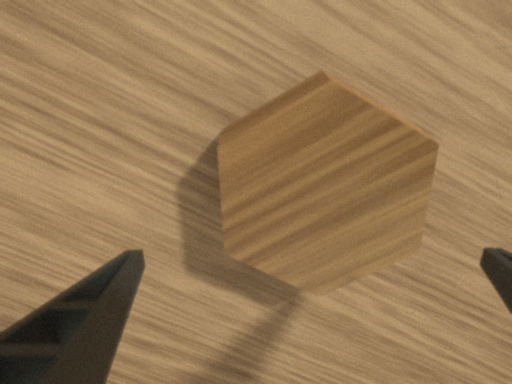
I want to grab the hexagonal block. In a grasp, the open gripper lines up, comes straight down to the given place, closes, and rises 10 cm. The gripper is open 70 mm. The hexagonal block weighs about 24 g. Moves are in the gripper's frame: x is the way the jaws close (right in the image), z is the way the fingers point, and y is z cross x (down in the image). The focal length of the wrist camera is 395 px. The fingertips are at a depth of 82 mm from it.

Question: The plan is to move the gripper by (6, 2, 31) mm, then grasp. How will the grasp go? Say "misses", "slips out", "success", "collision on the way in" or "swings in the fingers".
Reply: success

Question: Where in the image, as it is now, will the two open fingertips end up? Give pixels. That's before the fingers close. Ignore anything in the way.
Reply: (194, 199) and (444, 198)

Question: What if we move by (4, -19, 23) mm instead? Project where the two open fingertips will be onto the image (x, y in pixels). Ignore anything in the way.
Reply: (175, 135) and (469, 132)

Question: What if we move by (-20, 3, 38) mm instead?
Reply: (113, 193) and (346, 191)

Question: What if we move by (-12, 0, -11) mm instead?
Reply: (66, 291) and (446, 290)

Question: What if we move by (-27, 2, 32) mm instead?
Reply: (80, 198) and (326, 196)
